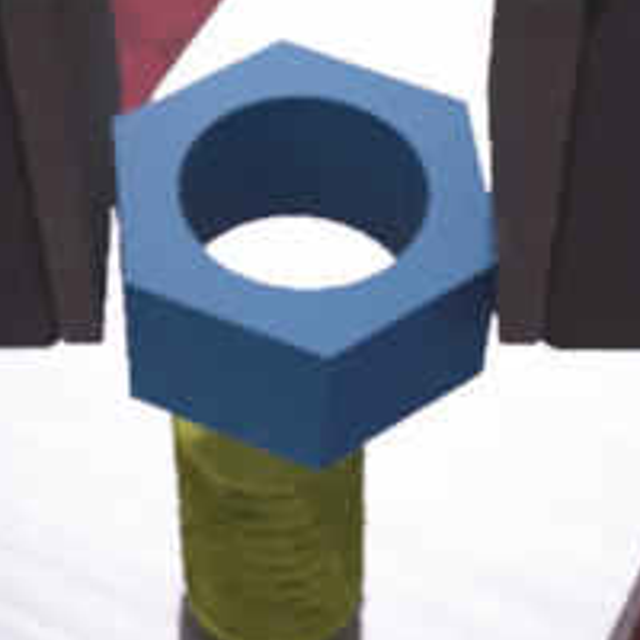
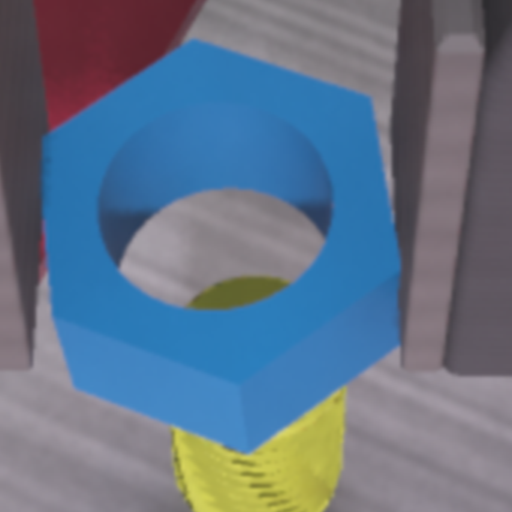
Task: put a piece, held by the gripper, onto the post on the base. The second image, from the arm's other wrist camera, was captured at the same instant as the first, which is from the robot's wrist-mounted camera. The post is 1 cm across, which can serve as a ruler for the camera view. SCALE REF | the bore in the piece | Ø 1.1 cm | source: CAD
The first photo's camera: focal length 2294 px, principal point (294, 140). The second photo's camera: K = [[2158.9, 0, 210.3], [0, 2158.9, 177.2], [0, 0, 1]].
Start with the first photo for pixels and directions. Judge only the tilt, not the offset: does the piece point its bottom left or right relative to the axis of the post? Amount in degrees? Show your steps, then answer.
Bottom at (296, 309)
10 mm back along its center line: (305, 164)
If it were straight, that would be at (294, 164)
The difference has a component of 10.7 px right
At about 23.31 px/mm, that's 10.7 / 23.31 = 0.5 mm
Its tail end leans asin(0.5 / 10) = 3° that way, so its bottom points left
Final answer: 3 deg left
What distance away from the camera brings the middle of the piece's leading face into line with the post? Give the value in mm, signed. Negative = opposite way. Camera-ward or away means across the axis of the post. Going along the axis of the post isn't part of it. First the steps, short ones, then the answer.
The first photo: bottom at (296, 309), post at (268, 402)
The second photo: bottom at (226, 285), post at (256, 353)
Let g be the gap along the axis, d the offset away from the first photo's camera, and s the offset to the right in the first photo
s ≈ 1.4 mm
In the first photo it looks 4.2 mm out along the axis: 0.59 g + 0.81 d - 0.01 s = 4.2
In the second photo it looks 3.4 mm out along the axis: 0.41 g - 0.91 d - 0.02 s = 3.4
Solving: g = 7.6 mm, d = -0.3 mm
Final answer: 0.3
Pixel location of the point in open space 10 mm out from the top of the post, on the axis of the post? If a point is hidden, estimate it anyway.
(264, 272)
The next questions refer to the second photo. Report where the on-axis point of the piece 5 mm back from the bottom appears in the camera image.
(220, 238)
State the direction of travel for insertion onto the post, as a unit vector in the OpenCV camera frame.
[0.02, 0.49, 0.87]
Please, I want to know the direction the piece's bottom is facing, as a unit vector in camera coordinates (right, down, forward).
[0.07, 0.49, 0.87]
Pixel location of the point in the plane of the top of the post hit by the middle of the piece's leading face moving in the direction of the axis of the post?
(229, 349)
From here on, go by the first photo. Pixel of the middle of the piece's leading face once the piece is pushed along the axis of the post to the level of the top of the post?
(297, 406)
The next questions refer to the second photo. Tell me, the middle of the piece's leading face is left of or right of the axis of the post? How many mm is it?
1.4 mm left
